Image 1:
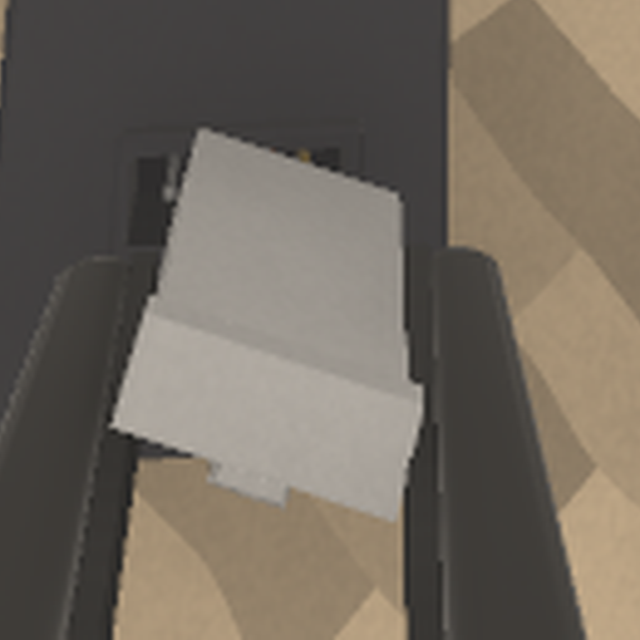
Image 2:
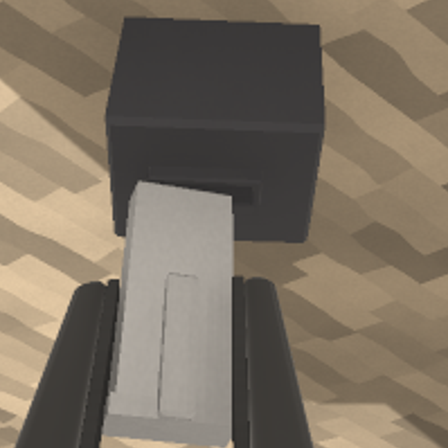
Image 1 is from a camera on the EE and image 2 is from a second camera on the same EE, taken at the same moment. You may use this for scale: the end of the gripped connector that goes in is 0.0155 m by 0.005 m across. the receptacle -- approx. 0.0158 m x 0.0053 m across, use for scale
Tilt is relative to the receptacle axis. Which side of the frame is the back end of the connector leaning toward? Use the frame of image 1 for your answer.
Left
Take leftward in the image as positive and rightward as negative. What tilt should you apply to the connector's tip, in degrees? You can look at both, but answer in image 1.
3°
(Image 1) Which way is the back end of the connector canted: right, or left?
It's canted left.
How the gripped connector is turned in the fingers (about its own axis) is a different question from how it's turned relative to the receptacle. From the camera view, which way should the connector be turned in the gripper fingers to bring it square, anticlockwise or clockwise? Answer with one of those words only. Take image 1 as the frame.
anticlockwise
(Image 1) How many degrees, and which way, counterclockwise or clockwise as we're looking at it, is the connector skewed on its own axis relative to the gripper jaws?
16 degrees clockwise
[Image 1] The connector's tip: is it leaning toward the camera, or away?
toward
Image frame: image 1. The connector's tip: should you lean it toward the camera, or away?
away
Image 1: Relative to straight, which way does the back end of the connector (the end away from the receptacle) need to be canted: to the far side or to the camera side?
Camera side
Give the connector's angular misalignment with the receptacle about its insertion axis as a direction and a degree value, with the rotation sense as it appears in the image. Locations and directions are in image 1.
clockwise 16 deg
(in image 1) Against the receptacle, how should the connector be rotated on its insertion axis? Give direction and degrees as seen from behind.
Anticlockwise 16°
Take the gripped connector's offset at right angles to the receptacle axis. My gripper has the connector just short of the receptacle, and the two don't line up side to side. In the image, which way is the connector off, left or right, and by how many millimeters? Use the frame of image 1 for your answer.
Right, 4 mm
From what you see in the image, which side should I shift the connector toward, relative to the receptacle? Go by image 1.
The left
